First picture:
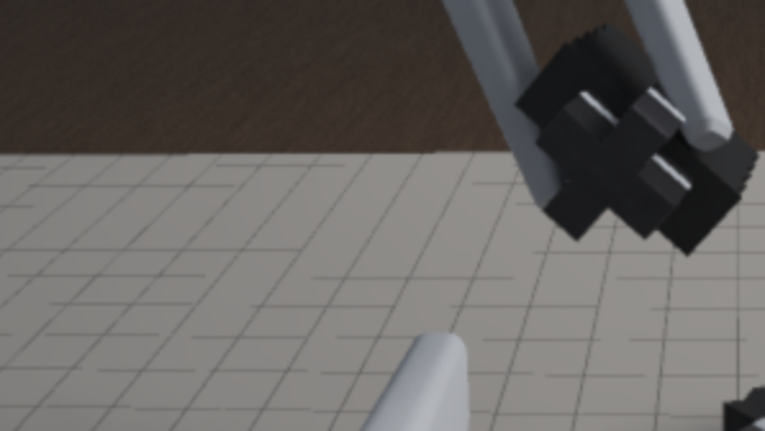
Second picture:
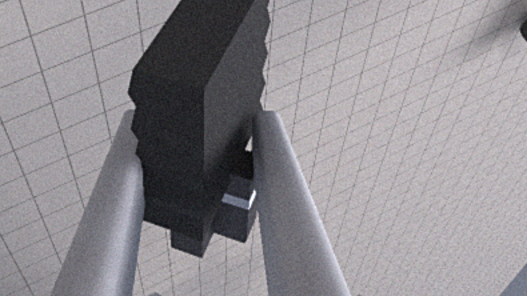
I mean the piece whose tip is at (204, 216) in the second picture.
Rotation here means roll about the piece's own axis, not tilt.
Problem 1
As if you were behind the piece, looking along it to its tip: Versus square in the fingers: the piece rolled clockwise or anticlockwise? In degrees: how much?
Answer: 21.1 deg clockwise

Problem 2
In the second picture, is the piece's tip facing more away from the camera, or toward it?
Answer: Away
